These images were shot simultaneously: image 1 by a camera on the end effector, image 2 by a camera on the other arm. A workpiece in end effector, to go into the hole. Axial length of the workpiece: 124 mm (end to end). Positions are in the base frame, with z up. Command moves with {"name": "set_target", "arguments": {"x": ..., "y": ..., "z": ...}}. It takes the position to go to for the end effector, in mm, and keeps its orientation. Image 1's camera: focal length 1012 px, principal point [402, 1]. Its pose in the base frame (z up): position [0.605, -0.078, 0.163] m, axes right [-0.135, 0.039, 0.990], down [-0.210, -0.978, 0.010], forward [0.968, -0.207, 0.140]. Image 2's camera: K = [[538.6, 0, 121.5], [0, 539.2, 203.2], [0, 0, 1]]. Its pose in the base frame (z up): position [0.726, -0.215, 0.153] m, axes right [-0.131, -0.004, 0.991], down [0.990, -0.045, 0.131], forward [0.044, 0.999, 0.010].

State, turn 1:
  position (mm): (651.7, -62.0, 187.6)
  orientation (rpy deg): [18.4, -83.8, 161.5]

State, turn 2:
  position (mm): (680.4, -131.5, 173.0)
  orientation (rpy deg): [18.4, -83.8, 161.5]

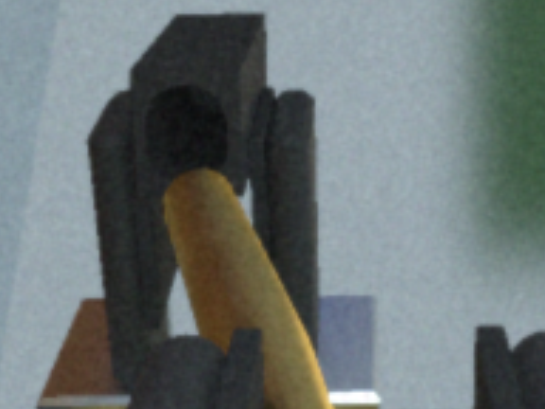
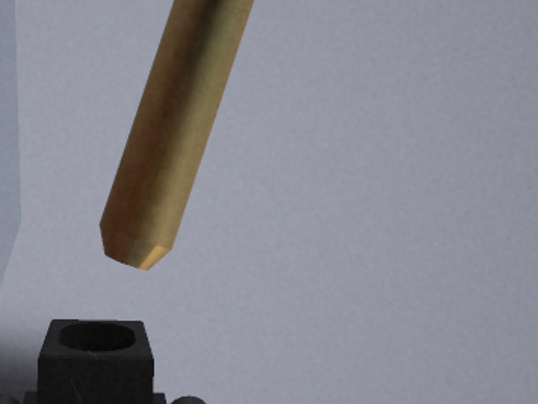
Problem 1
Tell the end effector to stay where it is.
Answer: {"name": "set_target", "arguments": {"x": 680.4, "y": -131.5, "z": 173.0}}
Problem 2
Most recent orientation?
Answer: [18.4, -83.8, 161.5]
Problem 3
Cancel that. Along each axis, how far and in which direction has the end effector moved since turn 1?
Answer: (28.7, -69.5, -14.6)
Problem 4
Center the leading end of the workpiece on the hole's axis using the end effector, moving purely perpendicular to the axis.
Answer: {"name": "set_target", "arguments": {"x": 680.8, "y": -126.2, "z": 168.8}}
